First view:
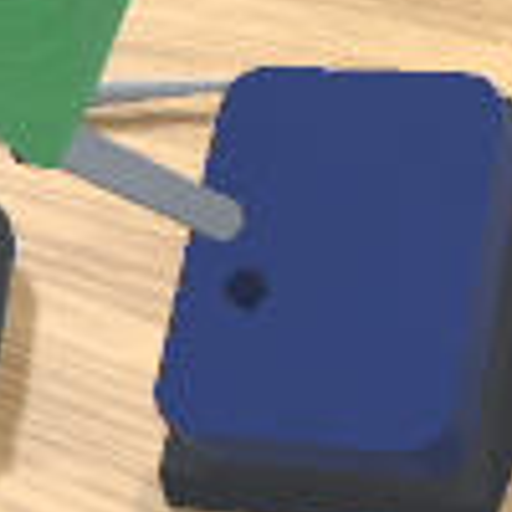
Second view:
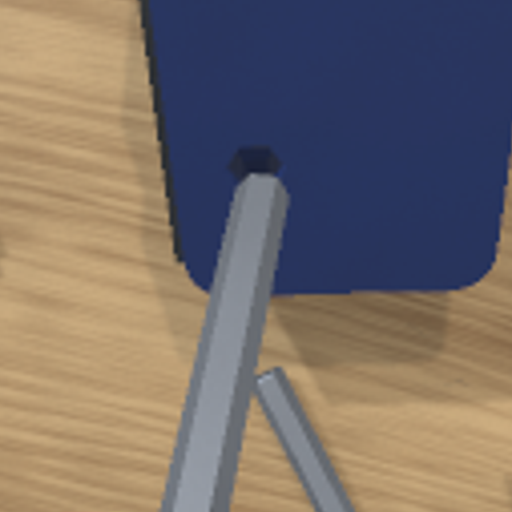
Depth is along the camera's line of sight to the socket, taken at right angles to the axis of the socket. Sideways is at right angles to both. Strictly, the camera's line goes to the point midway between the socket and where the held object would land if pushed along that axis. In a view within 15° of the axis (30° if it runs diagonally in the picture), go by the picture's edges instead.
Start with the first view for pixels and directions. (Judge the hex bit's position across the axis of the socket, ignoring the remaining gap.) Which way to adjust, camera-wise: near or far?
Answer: Near.

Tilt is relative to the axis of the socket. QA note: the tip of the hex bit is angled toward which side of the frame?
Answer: Right

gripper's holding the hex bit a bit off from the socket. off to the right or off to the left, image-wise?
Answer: to the right
